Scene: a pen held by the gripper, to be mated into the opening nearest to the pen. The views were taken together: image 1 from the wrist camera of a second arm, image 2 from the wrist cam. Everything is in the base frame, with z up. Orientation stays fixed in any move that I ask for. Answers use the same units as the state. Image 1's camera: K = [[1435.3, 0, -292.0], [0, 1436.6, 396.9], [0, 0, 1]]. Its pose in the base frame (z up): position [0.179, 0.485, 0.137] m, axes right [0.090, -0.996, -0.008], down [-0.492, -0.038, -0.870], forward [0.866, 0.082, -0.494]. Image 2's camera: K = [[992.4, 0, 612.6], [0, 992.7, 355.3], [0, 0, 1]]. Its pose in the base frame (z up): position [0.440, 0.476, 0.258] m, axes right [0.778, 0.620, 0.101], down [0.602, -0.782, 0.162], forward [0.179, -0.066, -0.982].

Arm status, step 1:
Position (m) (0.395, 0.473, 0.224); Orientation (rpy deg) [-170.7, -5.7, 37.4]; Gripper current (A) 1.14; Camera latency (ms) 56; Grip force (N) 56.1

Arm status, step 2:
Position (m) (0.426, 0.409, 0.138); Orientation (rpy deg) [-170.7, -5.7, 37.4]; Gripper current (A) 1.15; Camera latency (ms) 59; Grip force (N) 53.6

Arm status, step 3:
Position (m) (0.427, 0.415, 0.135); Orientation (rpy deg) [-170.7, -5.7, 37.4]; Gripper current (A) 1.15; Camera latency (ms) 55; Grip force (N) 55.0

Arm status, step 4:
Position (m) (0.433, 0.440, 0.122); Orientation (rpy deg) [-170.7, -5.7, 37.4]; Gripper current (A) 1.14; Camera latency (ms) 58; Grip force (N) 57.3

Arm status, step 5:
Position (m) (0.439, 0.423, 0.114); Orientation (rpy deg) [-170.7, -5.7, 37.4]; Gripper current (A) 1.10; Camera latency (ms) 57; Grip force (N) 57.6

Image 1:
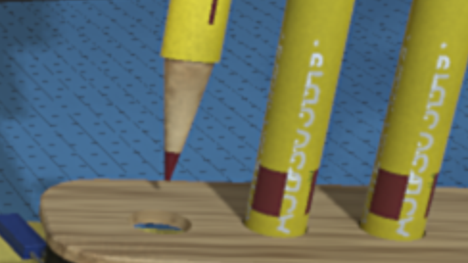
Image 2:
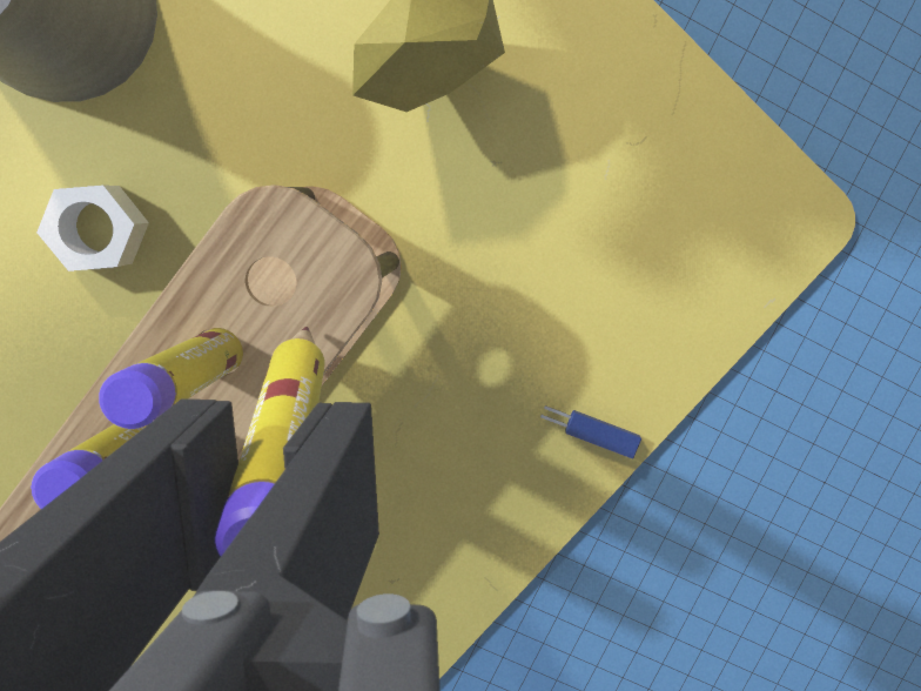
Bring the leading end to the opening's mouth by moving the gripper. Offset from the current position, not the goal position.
(-0.012, 0.003, -0.003)
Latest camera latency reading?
57 ms
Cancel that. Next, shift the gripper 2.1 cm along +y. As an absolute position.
(0.439, 0.444, 0.114)
